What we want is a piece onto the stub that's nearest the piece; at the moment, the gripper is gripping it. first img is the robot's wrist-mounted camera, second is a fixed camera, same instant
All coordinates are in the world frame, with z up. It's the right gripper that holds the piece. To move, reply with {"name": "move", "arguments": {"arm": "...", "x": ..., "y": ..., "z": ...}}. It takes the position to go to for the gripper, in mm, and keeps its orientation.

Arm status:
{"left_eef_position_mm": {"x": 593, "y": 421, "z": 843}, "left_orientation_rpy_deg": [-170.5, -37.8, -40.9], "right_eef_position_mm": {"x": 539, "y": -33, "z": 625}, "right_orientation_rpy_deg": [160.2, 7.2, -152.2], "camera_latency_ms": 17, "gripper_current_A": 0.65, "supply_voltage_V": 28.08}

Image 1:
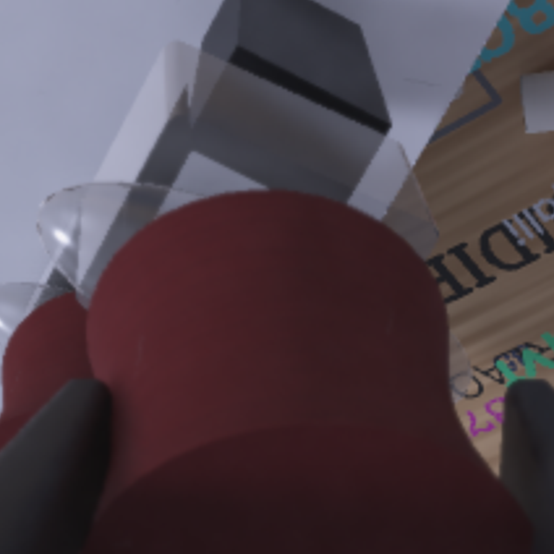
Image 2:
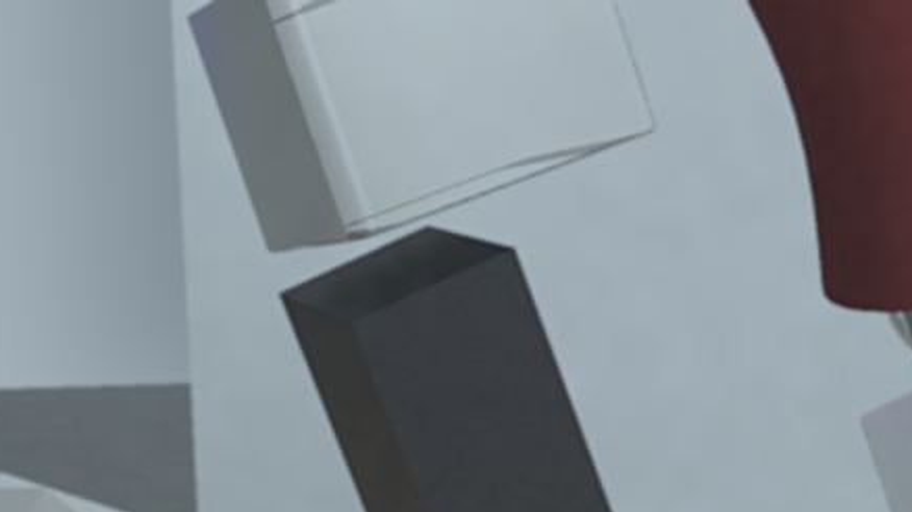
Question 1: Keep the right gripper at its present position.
{"name": "move", "arguments": {"arm": "right", "x": 539, "y": -33, "z": 625}}
